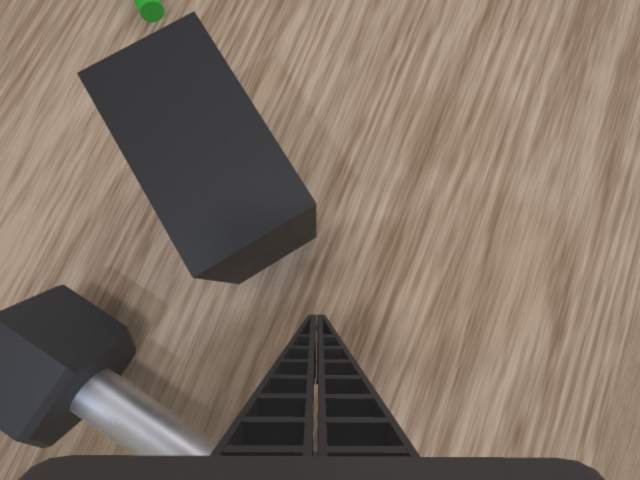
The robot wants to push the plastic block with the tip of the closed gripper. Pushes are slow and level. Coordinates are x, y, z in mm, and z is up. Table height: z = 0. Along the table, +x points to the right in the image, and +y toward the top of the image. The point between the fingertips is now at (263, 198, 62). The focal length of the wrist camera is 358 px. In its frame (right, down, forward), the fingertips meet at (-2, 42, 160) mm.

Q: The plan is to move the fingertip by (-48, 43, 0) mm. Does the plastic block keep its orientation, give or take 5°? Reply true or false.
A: false

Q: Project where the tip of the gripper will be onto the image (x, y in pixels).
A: (212, 238)
